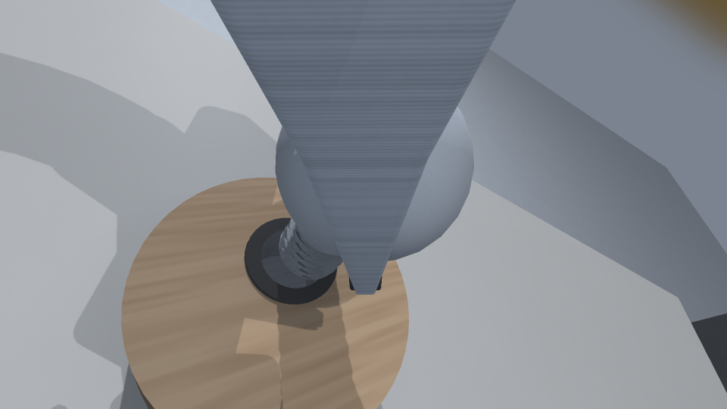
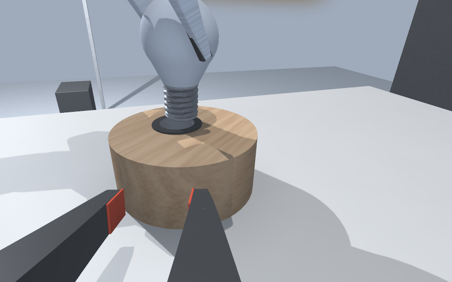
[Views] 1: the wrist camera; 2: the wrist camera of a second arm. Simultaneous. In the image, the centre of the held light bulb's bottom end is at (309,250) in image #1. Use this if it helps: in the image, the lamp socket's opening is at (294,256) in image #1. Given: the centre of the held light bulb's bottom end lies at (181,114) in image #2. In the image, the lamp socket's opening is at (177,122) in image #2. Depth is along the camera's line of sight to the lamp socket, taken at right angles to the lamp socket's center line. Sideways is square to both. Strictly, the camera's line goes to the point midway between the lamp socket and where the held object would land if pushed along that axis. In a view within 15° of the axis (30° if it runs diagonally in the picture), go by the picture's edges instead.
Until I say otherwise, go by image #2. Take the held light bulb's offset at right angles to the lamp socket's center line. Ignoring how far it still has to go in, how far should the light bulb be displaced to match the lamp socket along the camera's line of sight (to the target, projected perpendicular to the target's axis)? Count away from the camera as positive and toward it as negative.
-3.3 mm

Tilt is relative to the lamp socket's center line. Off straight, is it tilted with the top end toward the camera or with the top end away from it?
Top toward

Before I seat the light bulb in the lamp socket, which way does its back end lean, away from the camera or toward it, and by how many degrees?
Toward the camera, by 3.0 degrees.

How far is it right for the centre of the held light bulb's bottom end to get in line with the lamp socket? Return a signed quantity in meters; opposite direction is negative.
-0.0035

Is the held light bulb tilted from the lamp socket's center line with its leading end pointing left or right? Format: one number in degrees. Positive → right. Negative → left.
-1.4
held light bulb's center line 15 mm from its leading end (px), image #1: (321,234)
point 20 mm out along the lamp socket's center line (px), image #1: (309,232)
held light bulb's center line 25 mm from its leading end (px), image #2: (180,83)
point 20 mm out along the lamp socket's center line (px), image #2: (175,97)
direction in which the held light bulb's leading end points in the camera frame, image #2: [-0.07, 0.87, 0.49]
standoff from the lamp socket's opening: 0.0049 m
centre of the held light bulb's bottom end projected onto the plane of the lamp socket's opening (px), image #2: (181,120)
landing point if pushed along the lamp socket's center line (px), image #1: (305,256)

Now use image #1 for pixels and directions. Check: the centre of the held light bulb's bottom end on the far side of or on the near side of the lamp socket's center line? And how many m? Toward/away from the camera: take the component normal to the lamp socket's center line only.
far side, 0.0031 m

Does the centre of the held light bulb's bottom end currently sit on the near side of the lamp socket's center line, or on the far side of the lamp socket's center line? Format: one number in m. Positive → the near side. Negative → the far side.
-0.0031

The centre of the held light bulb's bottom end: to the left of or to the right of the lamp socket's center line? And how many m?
right, 0.0037 m
